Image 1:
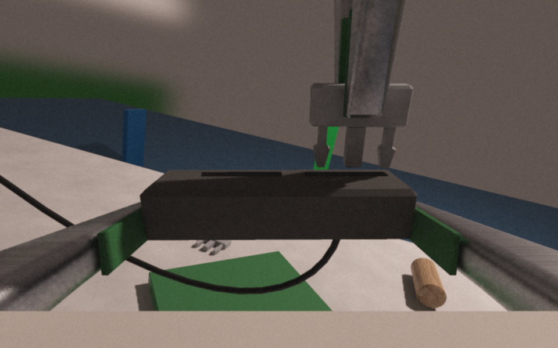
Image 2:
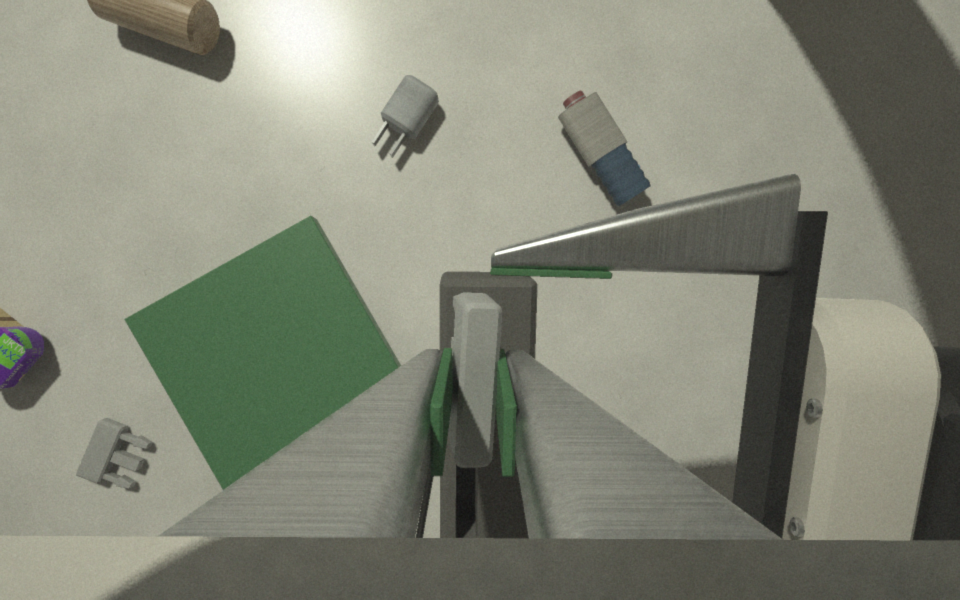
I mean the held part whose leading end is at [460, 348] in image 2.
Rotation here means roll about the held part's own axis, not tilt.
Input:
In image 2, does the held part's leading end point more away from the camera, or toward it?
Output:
Away
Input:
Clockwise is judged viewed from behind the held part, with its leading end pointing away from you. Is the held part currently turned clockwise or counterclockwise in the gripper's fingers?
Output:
Clockwise
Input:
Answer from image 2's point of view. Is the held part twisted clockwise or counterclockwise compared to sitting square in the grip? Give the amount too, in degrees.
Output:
3° clockwise
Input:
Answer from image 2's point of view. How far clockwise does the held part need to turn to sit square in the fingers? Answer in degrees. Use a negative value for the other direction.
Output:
-3
